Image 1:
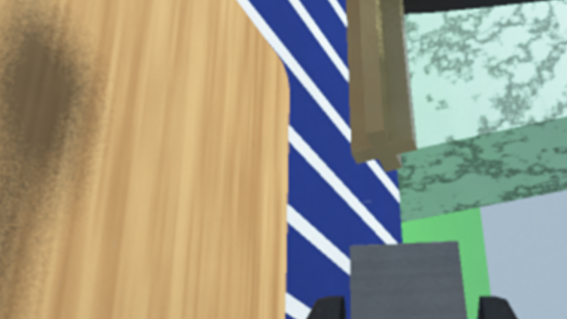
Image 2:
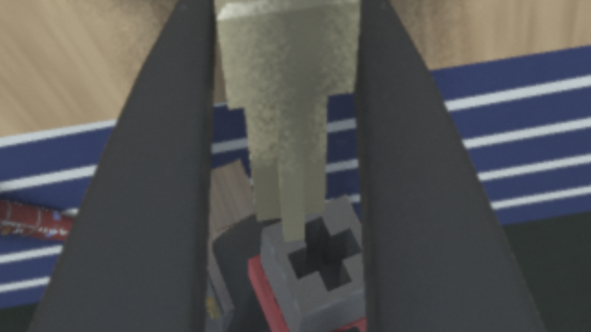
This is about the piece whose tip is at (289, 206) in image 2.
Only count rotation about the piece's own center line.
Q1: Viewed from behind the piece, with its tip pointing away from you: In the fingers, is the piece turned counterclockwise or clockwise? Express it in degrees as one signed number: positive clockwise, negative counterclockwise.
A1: -8
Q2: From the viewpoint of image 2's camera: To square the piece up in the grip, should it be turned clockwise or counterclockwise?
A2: Clockwise
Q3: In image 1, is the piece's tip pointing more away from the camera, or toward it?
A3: Toward
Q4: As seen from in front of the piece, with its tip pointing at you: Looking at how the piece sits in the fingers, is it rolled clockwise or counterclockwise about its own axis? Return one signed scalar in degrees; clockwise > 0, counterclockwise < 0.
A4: 8
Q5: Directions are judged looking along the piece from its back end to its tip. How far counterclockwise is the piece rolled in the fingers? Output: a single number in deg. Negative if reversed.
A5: 8
